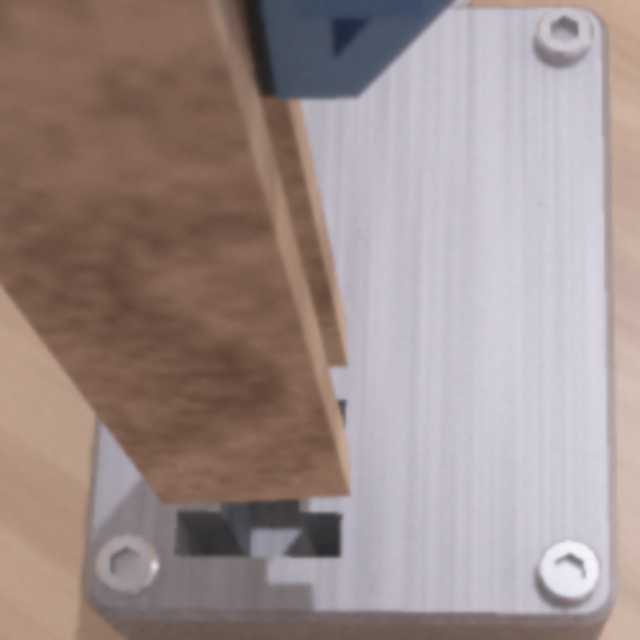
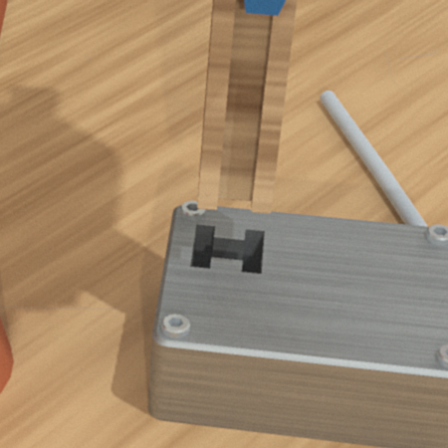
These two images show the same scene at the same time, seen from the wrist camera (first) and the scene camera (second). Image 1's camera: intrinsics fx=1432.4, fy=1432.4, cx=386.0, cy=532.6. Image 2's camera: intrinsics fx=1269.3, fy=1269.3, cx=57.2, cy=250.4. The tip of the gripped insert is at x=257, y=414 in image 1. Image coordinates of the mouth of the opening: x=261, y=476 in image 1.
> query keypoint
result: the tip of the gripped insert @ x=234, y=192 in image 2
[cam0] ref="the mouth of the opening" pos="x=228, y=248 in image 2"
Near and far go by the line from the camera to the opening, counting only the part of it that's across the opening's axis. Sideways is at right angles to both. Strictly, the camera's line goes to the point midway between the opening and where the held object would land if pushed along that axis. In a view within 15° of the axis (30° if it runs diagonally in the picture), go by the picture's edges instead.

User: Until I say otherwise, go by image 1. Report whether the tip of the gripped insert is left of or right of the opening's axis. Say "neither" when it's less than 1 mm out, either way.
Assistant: right

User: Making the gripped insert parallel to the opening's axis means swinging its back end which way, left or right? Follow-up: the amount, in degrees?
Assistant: 0°

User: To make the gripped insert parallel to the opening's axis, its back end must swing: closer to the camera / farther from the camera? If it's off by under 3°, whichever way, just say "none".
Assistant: none

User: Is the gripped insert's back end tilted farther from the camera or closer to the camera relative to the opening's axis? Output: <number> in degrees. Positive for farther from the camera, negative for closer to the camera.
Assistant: 0

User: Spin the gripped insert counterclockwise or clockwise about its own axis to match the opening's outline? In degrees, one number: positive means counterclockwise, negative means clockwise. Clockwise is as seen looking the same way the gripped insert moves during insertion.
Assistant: -3

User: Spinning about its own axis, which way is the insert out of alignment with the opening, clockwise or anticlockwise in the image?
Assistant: It's out anticlockwise.

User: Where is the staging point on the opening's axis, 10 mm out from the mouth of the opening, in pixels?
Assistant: x=248, y=448

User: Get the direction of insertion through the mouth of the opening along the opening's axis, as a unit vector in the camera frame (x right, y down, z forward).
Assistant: [0.05, 0.26, 0.96]

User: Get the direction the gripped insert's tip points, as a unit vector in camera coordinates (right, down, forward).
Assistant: [0.06, 0.26, 0.96]

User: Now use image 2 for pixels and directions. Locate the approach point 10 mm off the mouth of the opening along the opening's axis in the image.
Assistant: x=231, y=218

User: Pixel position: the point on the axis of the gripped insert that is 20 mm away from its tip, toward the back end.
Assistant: x=240, y=124

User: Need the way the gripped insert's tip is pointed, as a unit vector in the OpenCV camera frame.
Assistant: [0.00, 0.79, 0.62]

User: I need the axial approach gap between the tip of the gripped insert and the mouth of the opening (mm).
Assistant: 20.0

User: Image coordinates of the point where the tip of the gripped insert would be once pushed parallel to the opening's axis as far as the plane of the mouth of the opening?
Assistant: x=227, y=253

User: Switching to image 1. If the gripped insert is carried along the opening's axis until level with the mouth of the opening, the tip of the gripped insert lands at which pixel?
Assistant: x=281, y=476
